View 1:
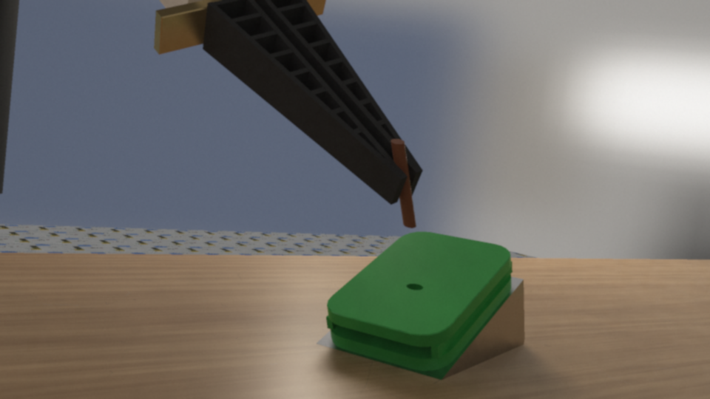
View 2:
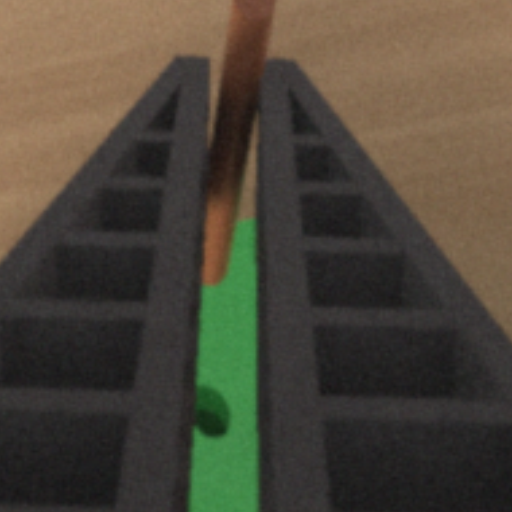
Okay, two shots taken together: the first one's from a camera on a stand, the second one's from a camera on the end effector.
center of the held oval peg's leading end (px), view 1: (409, 224)
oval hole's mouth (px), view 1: (414, 286)
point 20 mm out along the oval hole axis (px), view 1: (411, 246)
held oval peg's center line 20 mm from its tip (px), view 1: (403, 183)
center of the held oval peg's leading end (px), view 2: (211, 260)
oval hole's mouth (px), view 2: (208, 411)
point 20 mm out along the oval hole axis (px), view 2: (209, 316)
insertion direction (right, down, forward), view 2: [-0.01, 0.65, 0.76]
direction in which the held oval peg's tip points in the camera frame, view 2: [-0.11, 0.67, 0.73]
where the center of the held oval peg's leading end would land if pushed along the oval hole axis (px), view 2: (209, 410)
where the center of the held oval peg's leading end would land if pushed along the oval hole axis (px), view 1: (414, 286)

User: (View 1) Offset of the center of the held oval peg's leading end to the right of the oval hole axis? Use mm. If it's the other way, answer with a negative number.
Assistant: 0

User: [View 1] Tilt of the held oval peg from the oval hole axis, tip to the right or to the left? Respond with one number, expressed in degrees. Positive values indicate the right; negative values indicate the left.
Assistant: 3

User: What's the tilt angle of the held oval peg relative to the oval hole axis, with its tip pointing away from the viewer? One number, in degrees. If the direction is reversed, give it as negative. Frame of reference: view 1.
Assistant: 5

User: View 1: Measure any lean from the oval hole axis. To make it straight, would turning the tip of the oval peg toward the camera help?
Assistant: Yes

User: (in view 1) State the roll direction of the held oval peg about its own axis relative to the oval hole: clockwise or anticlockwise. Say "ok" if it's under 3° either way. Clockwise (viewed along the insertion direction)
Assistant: clockwise

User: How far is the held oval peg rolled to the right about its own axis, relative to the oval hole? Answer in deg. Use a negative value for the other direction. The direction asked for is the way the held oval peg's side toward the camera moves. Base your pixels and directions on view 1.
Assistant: -19
